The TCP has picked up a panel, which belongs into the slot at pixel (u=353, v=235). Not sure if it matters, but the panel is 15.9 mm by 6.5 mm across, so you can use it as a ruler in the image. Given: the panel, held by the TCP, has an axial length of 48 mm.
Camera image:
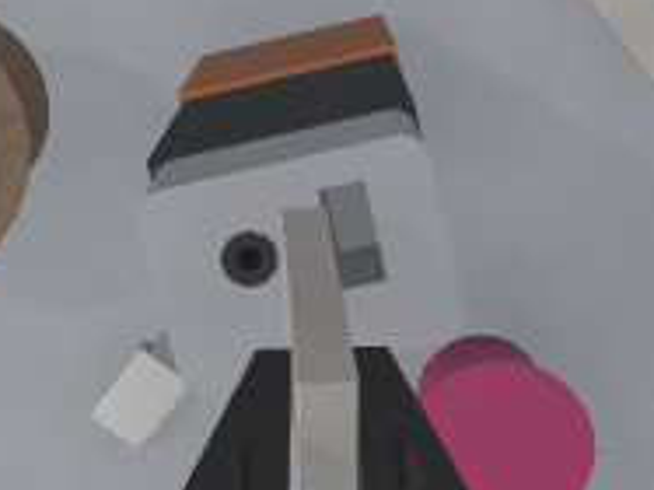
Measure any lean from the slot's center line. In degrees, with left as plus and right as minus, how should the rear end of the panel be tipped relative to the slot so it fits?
+3°
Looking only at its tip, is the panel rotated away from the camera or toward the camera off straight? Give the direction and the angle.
Toward the camera, 7°
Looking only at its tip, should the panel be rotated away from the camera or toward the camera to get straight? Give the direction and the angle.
Away from the camera, 7°
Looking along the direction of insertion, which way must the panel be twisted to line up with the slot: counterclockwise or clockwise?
counterclockwise
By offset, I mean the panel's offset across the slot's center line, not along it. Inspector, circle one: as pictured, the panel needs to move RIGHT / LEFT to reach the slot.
Right
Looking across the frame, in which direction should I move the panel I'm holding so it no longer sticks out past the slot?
To the right.
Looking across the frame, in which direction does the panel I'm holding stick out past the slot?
To the left.
